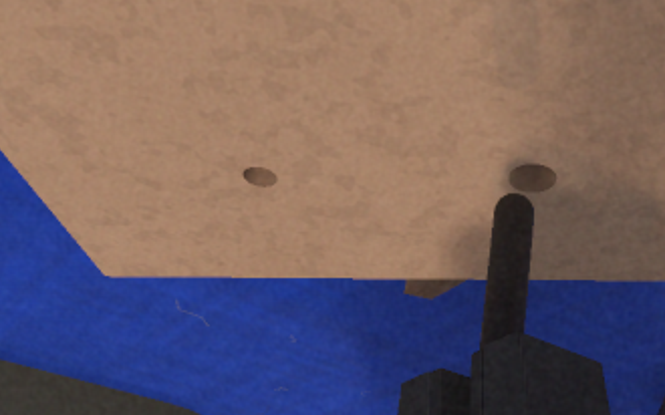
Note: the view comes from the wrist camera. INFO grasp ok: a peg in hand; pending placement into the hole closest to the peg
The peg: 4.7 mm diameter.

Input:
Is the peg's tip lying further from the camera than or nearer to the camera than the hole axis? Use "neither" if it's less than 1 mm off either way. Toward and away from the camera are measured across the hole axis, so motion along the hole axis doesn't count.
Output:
nearer

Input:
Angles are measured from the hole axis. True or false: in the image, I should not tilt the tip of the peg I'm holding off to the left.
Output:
False

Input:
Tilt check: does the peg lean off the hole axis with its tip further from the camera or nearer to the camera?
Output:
further

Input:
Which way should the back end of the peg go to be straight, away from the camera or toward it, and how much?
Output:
Away from the camera, 5 degrees.

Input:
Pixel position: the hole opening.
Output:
(532, 178)

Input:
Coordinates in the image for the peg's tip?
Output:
(515, 197)

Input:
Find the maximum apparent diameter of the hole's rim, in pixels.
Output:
48 px

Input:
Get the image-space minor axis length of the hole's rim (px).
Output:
28 px

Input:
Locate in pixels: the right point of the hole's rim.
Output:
(556, 178)

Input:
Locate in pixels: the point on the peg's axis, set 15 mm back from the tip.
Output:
(505, 307)

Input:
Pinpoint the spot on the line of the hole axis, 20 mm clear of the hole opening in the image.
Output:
(531, 317)

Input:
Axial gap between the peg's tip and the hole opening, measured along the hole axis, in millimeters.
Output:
9 mm

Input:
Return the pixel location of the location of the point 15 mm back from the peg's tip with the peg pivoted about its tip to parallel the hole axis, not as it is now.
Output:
(514, 313)

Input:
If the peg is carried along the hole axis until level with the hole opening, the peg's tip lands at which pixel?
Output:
(516, 132)

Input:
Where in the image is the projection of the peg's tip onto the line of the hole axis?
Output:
(532, 240)
